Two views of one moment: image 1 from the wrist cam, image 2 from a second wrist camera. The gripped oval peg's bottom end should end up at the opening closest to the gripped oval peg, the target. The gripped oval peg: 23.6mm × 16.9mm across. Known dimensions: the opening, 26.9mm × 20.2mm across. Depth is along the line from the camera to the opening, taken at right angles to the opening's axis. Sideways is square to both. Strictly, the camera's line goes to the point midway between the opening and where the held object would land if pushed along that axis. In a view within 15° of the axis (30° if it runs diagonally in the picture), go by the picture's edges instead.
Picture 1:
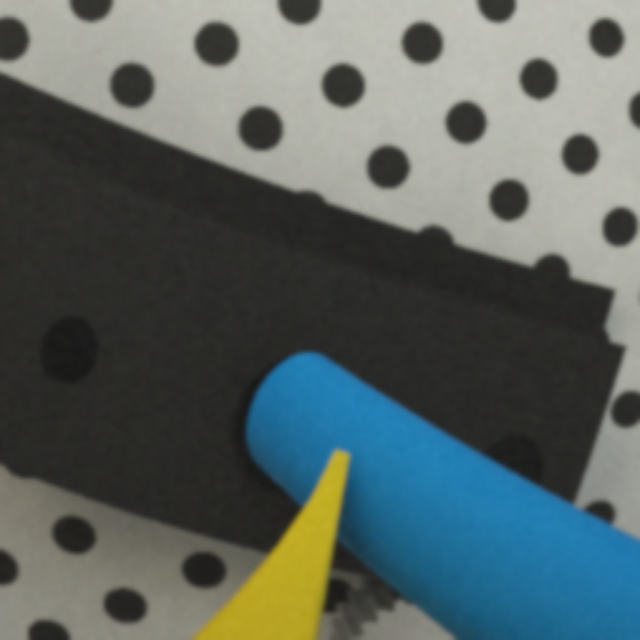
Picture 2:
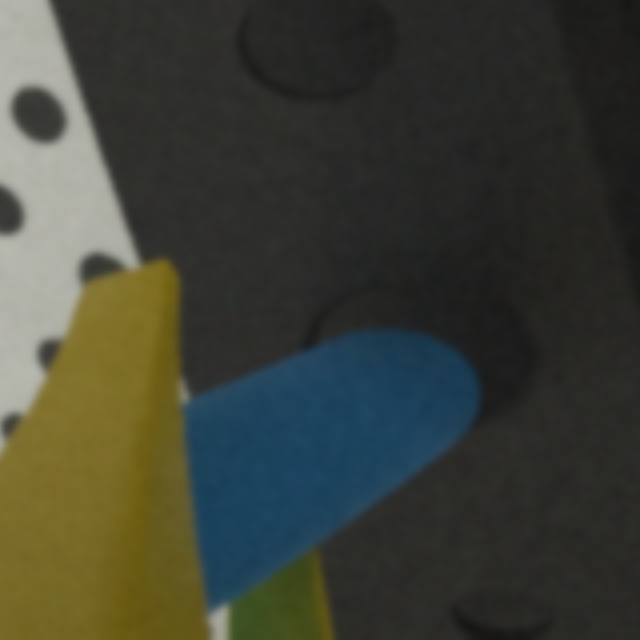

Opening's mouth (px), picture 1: [294, 428]
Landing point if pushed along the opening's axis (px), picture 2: [391, 377]
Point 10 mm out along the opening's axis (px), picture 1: [302, 445]
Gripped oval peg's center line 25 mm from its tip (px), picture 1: [369, 472]
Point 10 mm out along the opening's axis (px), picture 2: [392, 408]
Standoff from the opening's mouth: 4.7 mm
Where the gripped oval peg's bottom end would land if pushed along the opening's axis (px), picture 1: [291, 406]
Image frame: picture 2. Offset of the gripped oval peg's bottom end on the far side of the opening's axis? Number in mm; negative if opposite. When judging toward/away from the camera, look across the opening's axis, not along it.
+4.0
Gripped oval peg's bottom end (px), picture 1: [294, 413]
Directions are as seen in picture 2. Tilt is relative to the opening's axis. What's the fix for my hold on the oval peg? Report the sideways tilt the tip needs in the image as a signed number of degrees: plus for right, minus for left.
-12°
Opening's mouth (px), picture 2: [418, 360]
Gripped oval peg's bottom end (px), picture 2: [379, 399]
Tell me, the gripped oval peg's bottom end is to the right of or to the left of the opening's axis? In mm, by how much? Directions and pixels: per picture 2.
1.8 mm left
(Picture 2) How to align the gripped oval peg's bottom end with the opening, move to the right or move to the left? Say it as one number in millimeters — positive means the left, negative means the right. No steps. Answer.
-1.8
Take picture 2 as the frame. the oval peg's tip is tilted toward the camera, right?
no
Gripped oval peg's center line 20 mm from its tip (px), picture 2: [307, 440]
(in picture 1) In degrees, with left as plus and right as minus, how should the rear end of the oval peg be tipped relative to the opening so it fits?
+15°
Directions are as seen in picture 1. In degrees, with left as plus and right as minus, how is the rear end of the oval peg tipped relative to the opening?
-15°
